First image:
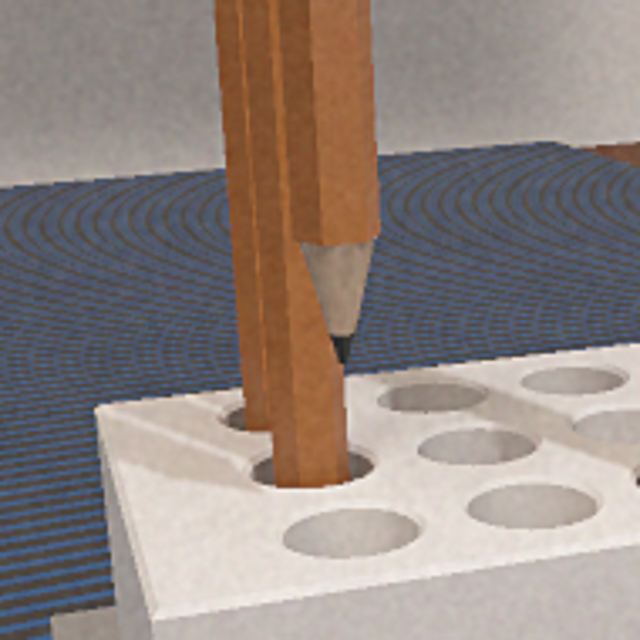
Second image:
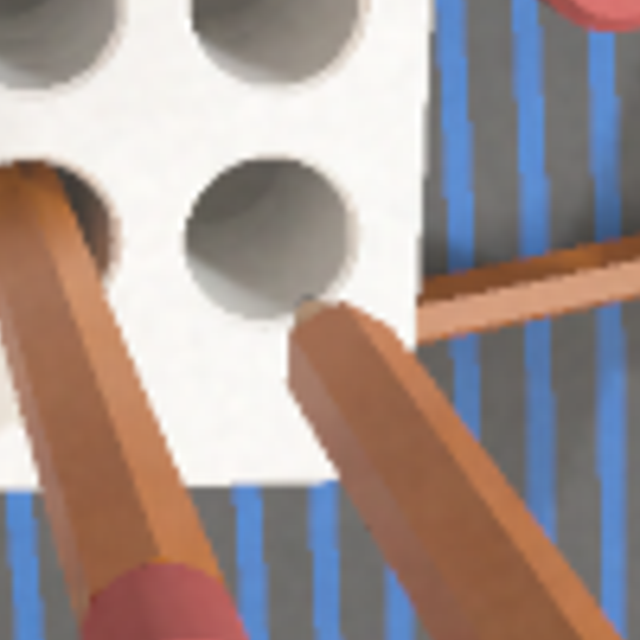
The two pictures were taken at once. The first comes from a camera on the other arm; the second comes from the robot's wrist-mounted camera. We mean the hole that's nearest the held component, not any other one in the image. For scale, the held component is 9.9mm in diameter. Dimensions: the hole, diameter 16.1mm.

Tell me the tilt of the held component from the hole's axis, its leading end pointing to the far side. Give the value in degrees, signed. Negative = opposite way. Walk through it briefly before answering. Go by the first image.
If it were straight, the held component would be seen about 73° from end-on
It's seen about 73° from end-on
Its rear end leans 73 - 73 = 0°
Answer: 0
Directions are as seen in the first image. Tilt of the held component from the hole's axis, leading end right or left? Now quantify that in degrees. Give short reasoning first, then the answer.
Leading end at [343, 362]
30 mm back along its center line: [329, 96]
If it were straight, that would be at [329, 95]
The difference has a component of 0.2 px right
At about 9.37 px/mm, that's 0.2 / 9.37 = 0.0 mm
Its rear end leans asin(0.0 / 30) = 0° that way
Answer: 0°
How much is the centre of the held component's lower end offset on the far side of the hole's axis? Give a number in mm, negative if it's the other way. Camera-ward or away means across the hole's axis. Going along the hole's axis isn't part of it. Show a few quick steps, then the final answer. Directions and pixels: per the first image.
The first image: leading end at [343, 362], hole at [351, 527]
The second image: leading end at [303, 303], hole at [268, 241]
Let g be the gap along the axis, d the offset away from the first image's camera, and s the offset to the right in the first image
s ≈ 0.1 mm
In the first image it looks 18.8 mm out along the axis: 0.92 g + 0.39 d = 18.8
In the second image it looks 6.2 mm out along the axis: 0.33 g - 0.67 d - 0.66 s = 6.2
Solving: g = 20.2 mm, d = 0.6 mm
Answer: 0.6
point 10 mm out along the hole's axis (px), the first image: [346, 447]
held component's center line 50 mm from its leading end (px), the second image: [445, 519]
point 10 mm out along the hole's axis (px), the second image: [288, 272]
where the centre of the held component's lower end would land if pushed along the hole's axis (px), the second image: [262, 238]
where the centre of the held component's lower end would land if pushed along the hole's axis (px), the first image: [352, 525]
